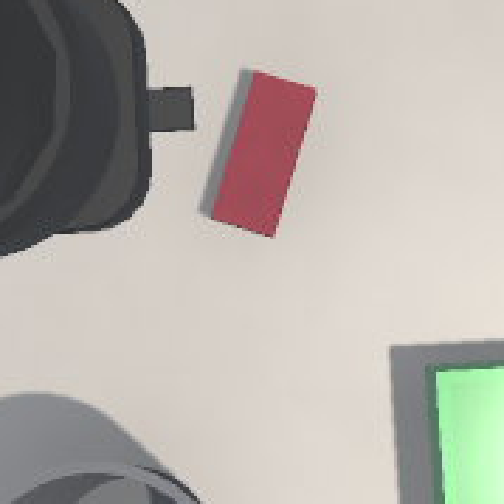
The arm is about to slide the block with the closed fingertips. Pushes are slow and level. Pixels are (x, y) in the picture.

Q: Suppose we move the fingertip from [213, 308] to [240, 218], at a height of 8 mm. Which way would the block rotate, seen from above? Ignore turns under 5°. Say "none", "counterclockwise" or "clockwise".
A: none
